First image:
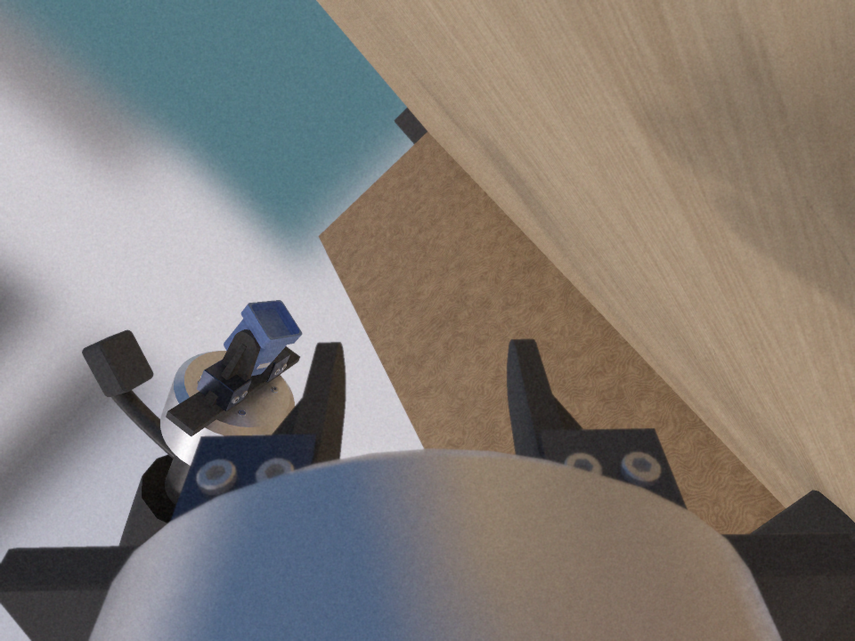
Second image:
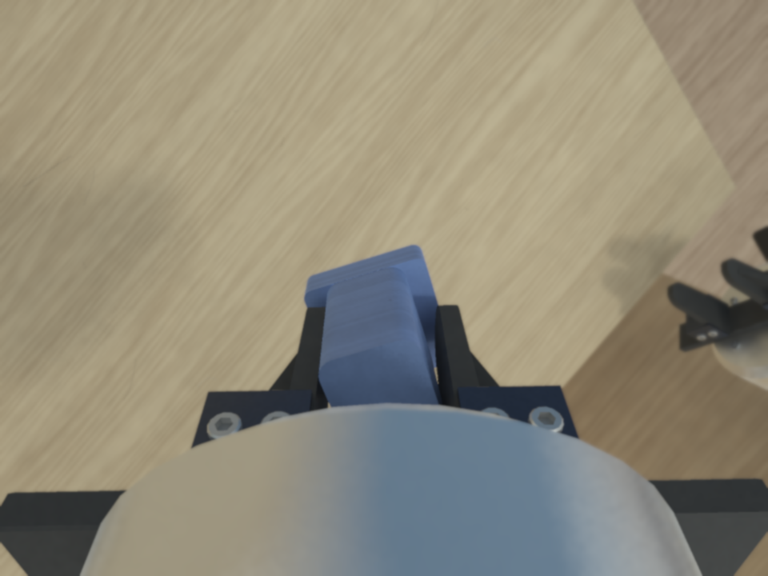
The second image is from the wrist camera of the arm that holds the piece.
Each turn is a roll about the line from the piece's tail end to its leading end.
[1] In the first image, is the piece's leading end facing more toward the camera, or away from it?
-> Toward
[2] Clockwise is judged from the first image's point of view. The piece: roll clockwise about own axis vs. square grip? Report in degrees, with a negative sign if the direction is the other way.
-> 17
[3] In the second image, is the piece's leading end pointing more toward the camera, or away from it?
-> Away
